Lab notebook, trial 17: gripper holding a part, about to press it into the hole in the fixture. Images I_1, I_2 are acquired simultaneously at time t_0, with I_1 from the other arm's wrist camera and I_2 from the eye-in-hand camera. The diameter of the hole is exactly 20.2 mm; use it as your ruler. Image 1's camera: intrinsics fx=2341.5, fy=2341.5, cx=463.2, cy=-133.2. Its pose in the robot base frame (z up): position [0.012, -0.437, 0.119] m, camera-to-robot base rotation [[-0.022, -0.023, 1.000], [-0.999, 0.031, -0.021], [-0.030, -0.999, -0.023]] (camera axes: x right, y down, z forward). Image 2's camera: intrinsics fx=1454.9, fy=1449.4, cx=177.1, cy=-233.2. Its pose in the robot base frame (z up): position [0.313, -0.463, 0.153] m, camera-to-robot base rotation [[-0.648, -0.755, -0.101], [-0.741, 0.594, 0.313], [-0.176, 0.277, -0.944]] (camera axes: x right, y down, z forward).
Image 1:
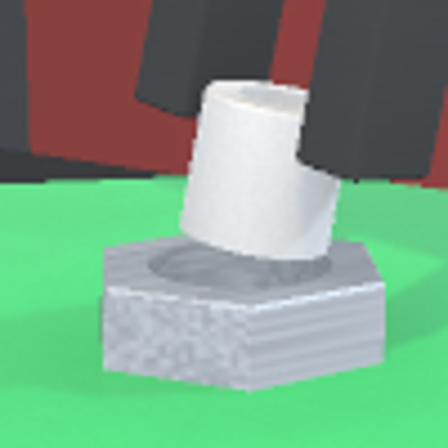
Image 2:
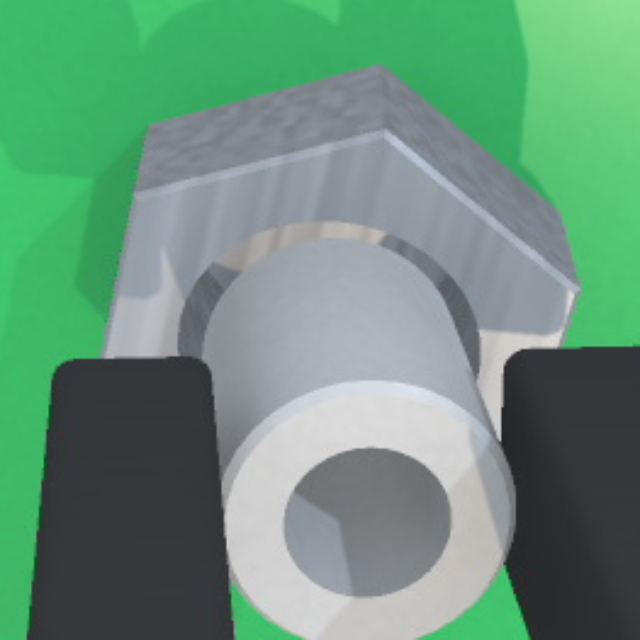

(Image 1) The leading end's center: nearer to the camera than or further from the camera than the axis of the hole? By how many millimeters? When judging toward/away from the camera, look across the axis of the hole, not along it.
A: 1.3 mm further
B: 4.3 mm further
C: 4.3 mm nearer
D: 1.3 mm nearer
A
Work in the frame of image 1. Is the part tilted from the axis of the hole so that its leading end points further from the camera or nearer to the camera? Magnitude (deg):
0°
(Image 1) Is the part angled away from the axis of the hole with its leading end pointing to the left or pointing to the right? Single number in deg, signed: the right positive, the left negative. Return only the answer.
-10
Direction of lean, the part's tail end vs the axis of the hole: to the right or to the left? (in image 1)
Right
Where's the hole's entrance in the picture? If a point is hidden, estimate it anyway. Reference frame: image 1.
(240,264)
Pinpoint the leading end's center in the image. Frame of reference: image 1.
(253,237)
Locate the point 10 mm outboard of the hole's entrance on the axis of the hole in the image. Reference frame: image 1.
(242,174)
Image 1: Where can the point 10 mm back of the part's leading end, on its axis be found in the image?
(270,149)
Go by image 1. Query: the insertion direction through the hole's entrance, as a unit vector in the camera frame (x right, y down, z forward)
[-0.03, 1.00, 0.09]
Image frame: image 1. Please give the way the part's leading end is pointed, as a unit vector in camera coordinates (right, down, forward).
[-0.19, 0.98, 0.07]
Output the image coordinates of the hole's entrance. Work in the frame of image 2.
(327,351)
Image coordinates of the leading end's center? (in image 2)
(329,354)
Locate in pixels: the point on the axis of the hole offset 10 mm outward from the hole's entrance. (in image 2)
(329,463)
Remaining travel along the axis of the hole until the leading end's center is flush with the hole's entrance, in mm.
2.7 mm
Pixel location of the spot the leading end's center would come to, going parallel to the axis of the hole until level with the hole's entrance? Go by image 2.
(329,327)
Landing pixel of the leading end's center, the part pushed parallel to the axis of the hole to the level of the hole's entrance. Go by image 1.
(253,260)
